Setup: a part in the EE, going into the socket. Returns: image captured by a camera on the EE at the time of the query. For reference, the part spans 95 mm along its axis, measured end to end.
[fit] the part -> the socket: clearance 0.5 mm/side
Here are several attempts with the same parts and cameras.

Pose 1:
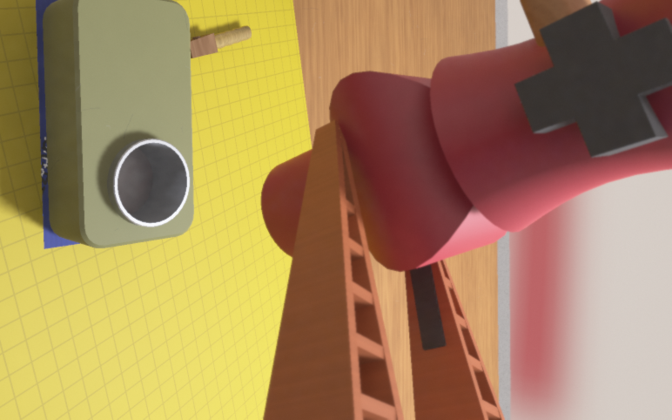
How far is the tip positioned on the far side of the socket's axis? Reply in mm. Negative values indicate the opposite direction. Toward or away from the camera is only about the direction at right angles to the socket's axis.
+4.4
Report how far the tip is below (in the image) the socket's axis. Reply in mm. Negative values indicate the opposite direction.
+4.2
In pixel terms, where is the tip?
(297, 212)

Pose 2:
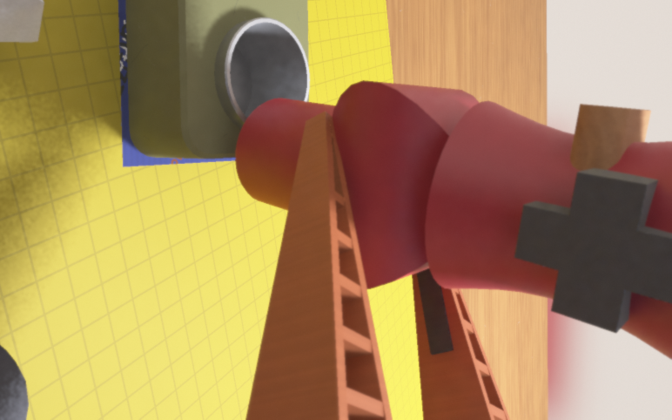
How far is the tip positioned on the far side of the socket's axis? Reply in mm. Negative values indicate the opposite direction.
-3.8
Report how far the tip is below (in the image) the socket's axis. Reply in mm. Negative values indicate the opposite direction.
+19.8
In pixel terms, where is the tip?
(271, 150)

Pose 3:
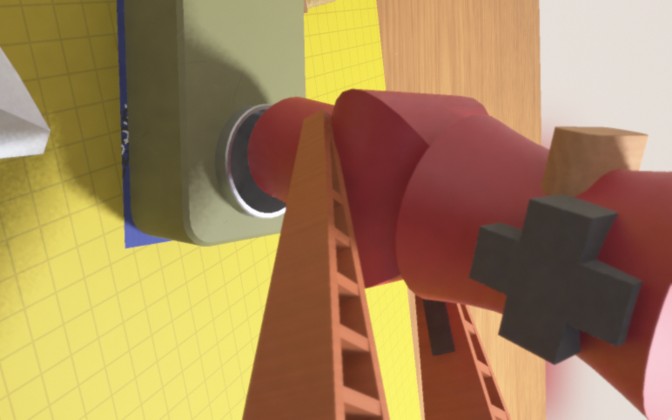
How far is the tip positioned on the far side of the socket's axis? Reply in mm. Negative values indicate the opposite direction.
+2.4
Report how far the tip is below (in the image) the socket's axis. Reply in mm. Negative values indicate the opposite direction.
-4.0
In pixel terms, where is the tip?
(287, 146)

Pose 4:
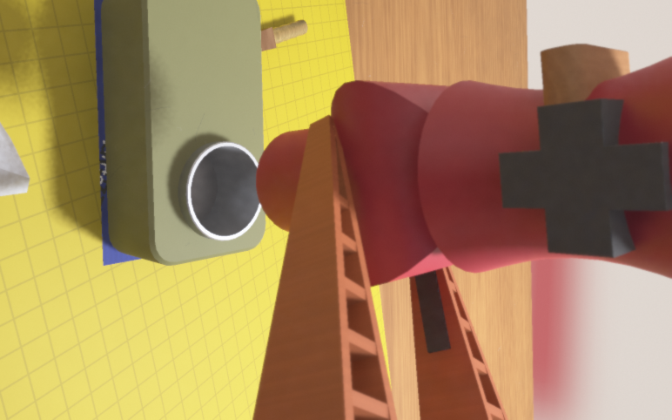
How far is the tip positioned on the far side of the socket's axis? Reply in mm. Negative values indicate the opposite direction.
-1.4
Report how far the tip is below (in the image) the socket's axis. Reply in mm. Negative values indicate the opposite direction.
-4.1
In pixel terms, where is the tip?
(294, 181)

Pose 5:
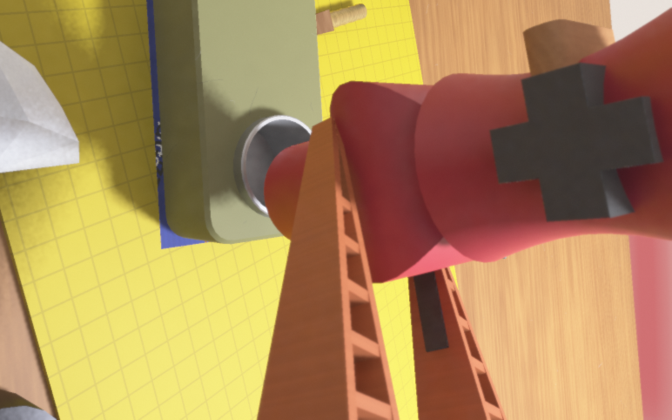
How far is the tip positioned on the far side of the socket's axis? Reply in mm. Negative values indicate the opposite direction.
-4.7
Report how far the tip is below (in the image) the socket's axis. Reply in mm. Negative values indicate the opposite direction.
+8.4
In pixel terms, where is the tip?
(302, 195)

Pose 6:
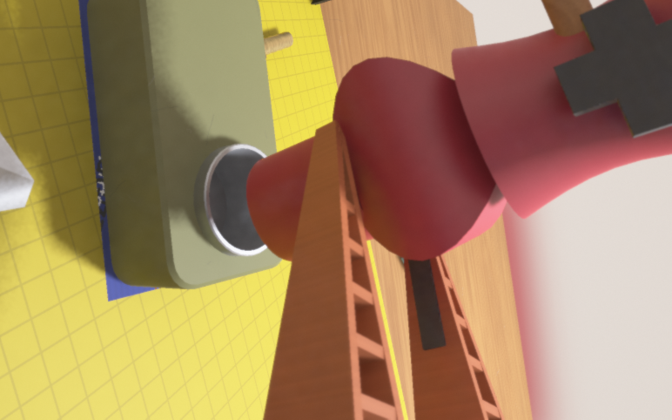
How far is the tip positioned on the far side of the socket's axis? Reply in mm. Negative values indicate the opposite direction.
-3.1
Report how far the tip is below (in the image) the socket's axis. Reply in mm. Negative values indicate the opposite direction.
+3.8
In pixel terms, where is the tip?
(278, 210)

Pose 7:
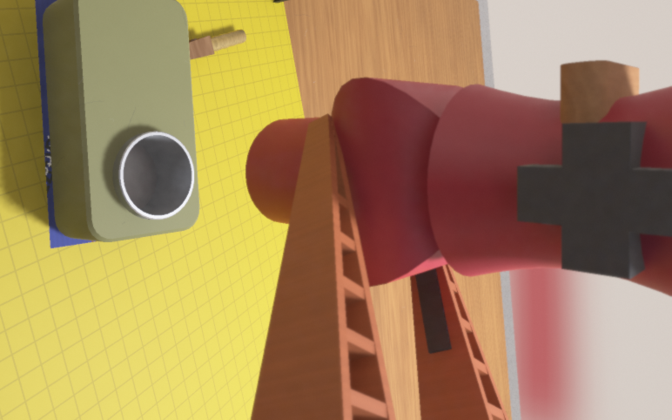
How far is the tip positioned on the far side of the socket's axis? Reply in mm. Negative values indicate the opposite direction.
-1.8
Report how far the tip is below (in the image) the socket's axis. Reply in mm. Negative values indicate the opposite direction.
+0.8
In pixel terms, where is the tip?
(282, 170)

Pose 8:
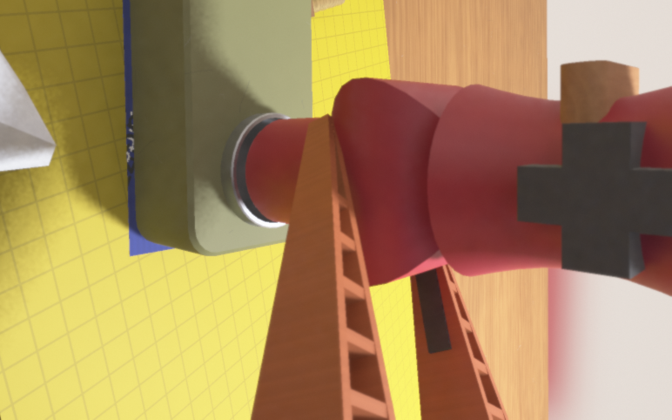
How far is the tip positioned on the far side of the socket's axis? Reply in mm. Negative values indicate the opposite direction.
0.0
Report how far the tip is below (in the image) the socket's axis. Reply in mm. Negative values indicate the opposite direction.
0.0
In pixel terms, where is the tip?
(282, 170)
